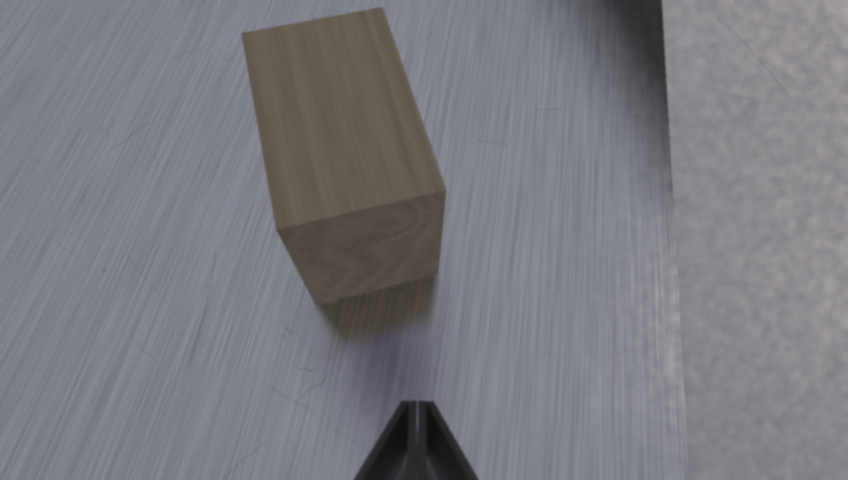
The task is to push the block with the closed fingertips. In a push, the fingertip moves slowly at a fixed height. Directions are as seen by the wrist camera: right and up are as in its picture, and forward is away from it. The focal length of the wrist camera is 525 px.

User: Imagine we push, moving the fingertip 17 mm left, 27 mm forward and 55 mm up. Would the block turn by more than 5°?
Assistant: No
